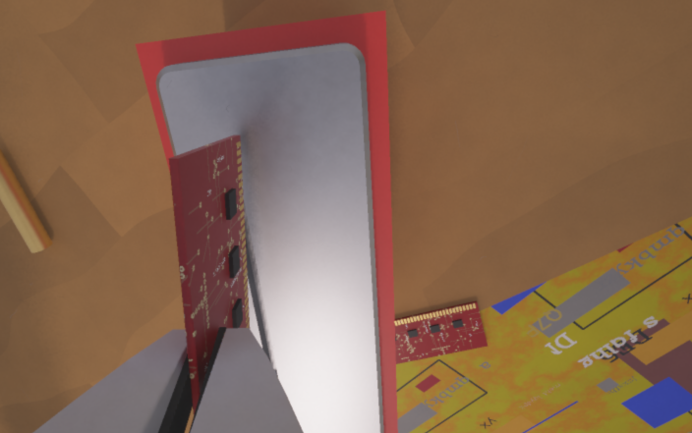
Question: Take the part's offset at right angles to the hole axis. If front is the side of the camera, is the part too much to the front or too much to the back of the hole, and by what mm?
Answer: Too much to the front, 16.9 mm.

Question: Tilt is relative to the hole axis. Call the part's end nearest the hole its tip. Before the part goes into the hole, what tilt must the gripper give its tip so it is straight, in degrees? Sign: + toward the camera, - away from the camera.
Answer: +8.4°

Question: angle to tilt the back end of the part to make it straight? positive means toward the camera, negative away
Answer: -8.4°

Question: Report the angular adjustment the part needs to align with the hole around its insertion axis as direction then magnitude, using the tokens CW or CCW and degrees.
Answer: CCW 5.3

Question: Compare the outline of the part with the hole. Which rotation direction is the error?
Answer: Clockwise

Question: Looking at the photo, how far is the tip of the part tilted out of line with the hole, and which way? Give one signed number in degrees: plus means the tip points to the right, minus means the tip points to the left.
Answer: 4.2°

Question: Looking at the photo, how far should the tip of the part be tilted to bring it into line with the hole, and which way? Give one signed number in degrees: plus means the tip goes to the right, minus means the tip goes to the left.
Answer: -4.2°

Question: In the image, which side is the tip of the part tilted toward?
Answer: Right

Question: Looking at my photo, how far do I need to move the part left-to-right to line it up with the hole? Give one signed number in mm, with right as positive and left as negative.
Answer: +6.7 mm
